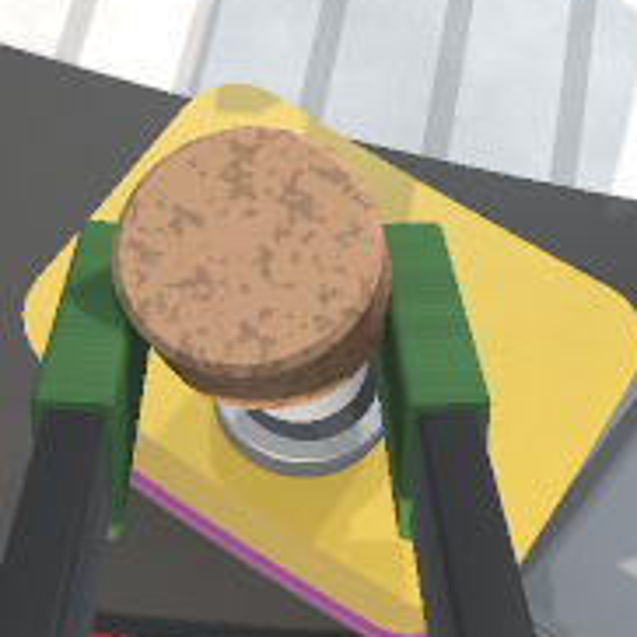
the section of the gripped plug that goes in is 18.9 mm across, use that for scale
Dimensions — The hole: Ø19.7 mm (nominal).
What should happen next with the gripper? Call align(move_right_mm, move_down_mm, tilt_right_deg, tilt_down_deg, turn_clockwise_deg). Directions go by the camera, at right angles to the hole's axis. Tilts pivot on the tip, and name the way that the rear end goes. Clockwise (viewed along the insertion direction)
align(0.9, -1.4, 8, 0, 0)
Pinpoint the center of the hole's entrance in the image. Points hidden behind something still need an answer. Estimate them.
(306, 371)
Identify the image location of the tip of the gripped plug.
(302, 361)
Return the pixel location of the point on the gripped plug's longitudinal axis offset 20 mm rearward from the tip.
(281, 319)
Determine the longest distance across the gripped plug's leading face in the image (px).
130 px
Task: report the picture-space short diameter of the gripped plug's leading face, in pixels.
119 px
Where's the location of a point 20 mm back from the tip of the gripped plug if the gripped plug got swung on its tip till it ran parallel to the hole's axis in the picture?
(307, 317)
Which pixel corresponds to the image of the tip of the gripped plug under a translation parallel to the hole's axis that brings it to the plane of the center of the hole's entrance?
(300, 381)
